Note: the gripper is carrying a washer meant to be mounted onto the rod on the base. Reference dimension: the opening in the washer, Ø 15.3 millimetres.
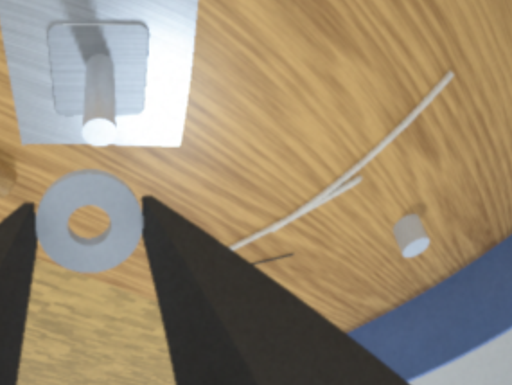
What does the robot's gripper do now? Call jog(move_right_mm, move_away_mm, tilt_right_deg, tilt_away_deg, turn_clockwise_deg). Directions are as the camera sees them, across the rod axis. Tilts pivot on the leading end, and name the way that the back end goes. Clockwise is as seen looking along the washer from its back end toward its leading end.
jog(2.9, -6.0, -3, 29, 0)

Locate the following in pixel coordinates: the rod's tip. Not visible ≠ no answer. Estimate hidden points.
x=99, y=132

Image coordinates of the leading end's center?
x=88, y=218

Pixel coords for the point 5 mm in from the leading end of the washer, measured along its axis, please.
x=89, y=224

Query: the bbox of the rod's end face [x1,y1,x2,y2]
[82, 119, 116, 145]

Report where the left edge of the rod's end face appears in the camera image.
x=82, y=132

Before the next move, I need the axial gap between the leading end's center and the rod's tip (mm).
41.9 mm

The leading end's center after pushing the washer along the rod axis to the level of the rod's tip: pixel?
x=92, y=143

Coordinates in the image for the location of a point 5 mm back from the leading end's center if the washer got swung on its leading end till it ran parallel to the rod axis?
x=88, y=229
